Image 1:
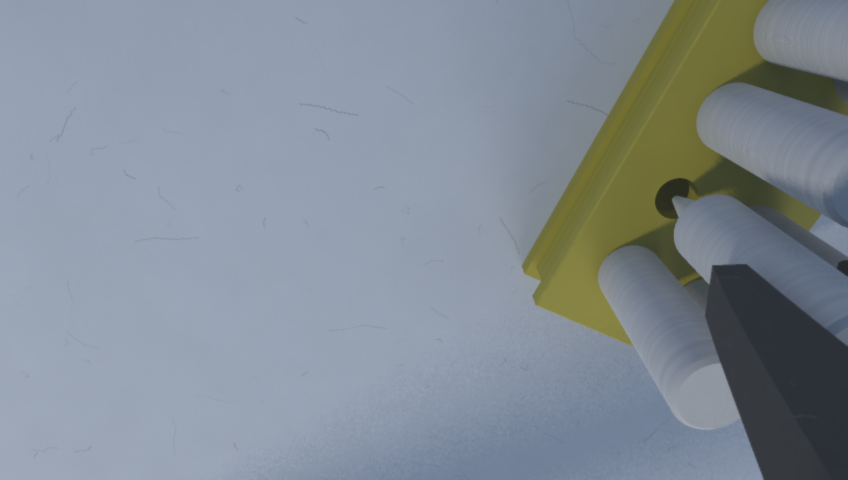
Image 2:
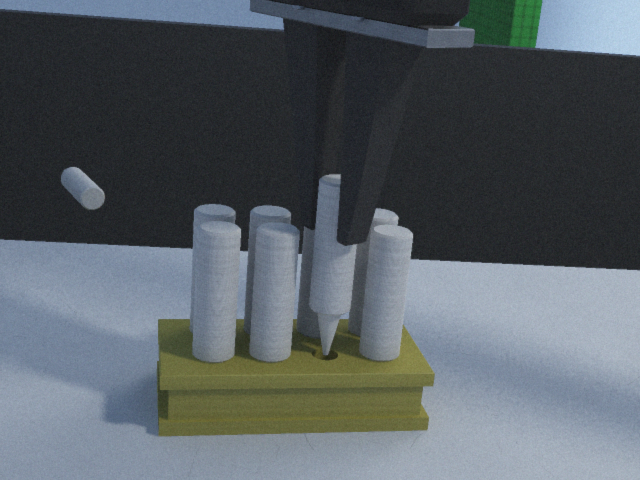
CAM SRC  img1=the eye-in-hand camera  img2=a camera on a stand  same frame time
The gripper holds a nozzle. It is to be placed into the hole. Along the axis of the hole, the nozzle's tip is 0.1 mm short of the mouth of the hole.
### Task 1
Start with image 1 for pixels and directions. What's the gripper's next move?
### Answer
It's lined up and straight, so push it straight in.
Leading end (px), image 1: x=676, y=199
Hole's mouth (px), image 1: x=676, y=198
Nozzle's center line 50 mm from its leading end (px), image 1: x=779, y=289
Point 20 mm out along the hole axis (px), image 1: x=710, y=227
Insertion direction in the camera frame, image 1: [-0.01, -0.38, 0.93]
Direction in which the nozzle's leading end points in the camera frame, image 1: [-0.01, -0.38, 0.93]
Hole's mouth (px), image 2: x=324, y=354
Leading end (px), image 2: x=325, y=354
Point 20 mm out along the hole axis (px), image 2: x=328, y=309
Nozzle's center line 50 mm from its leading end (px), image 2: x=335, y=238
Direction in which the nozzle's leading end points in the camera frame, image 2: [-0.08, 0.95, 0.31]
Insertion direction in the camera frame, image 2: [-0.08, 0.95, 0.31]
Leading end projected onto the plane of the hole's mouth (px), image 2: x=325, y=354
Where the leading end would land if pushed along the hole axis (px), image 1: x=676, y=199
